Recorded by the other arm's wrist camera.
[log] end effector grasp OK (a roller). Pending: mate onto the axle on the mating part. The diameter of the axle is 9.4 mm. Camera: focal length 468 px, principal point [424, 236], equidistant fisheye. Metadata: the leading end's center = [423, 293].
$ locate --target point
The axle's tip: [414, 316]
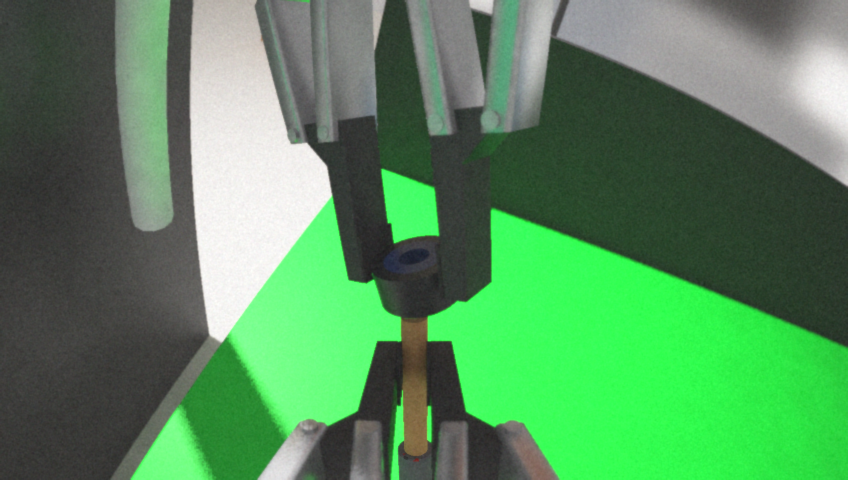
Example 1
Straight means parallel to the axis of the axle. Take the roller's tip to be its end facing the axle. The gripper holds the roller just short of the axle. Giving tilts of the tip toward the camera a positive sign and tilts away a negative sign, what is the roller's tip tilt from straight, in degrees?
-8°
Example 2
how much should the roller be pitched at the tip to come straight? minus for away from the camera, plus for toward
+8°
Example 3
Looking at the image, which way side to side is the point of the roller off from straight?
Right
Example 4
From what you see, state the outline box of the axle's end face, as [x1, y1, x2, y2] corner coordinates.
[400, 310, 427, 322]
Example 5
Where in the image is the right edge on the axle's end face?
[428, 316]
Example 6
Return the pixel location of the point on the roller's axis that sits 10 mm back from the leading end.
[416, 267]
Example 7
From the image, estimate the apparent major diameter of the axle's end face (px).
28
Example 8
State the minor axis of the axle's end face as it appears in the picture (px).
13
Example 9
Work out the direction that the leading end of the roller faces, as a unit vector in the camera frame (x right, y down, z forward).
[0.21, 0.88, 0.43]
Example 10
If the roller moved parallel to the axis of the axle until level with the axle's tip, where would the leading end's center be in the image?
[423, 319]
